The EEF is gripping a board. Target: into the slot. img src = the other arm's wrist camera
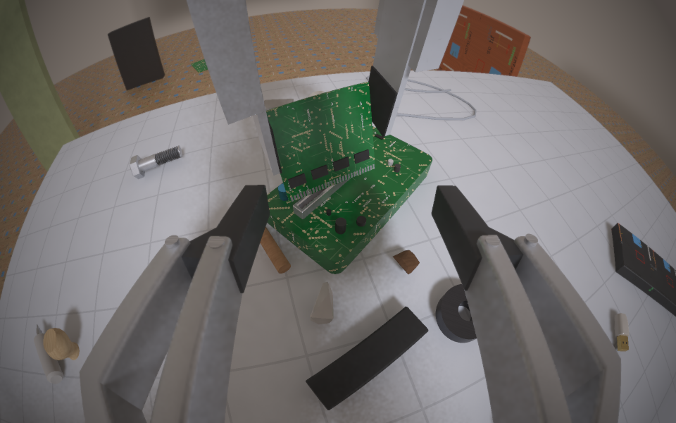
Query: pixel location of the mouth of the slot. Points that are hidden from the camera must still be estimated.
(333, 178)
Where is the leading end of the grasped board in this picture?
(333, 184)
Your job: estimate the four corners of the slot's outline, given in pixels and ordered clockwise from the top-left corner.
(297, 205), (359, 155), (363, 157), (301, 207)
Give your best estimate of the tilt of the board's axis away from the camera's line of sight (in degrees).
53 degrees
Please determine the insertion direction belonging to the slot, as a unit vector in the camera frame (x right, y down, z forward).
[-0.03, 0.63, 0.78]
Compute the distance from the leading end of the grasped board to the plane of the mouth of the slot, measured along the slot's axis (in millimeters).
3 mm
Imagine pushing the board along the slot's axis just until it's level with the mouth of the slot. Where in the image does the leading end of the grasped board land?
(333, 187)
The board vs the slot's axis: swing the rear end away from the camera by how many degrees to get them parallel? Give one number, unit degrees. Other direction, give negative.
-8
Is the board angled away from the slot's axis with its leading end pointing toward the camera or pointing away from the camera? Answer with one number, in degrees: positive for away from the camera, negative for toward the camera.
-8
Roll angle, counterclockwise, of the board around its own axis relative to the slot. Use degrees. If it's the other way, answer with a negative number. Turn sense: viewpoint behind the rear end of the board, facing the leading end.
-24
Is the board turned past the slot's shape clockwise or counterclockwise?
clockwise
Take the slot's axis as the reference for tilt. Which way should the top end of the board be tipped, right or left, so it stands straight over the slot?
It should be tipped right.
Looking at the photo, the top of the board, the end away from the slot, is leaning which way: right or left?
left
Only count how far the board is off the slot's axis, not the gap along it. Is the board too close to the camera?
Yes.
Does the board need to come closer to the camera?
No.
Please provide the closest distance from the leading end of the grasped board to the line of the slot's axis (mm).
7 mm
